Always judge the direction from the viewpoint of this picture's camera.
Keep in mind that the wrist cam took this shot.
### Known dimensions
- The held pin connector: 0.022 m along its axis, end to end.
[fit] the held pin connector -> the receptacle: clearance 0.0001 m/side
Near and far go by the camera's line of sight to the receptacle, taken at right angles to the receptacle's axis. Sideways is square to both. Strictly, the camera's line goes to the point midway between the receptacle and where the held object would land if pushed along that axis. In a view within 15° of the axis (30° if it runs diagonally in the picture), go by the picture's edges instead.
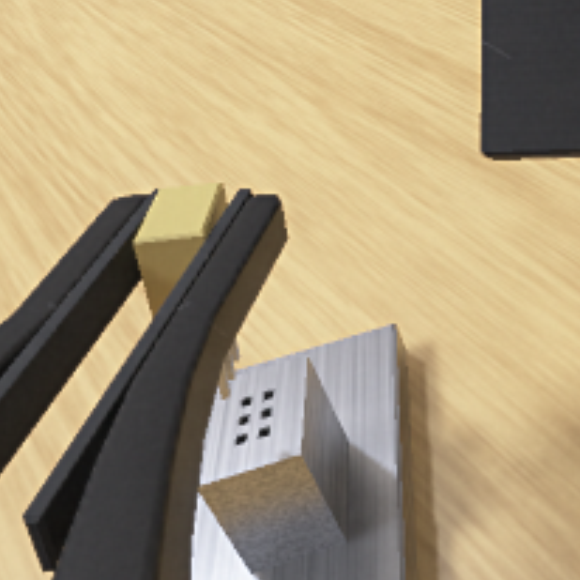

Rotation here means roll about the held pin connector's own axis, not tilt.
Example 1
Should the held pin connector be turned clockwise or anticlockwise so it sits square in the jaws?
clockwise
